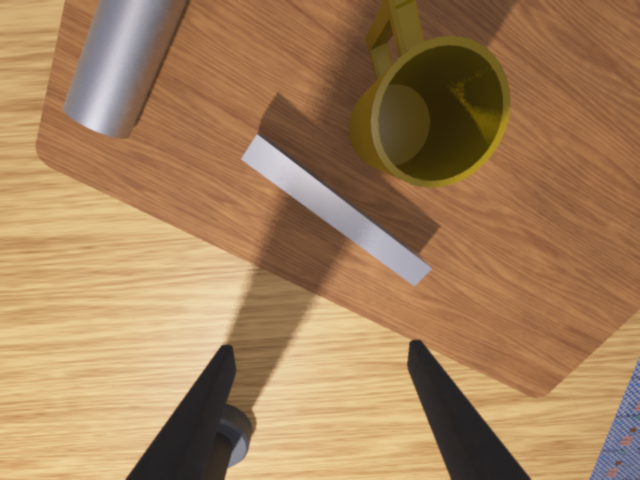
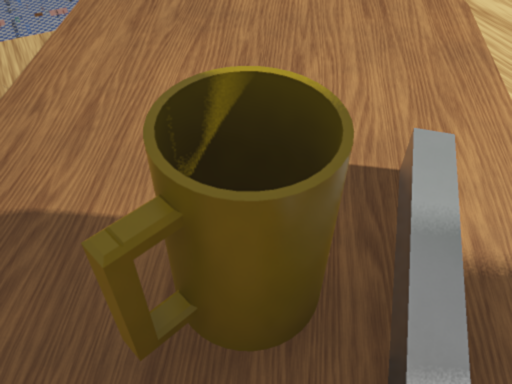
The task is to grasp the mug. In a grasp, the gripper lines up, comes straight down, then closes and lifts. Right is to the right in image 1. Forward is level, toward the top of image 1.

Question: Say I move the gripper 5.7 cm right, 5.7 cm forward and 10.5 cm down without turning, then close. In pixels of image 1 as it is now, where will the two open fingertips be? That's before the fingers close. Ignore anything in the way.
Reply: (354, 173) and (453, 171)

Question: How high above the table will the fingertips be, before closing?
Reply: 5.5 cm

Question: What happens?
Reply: It slips out as the fingers close.
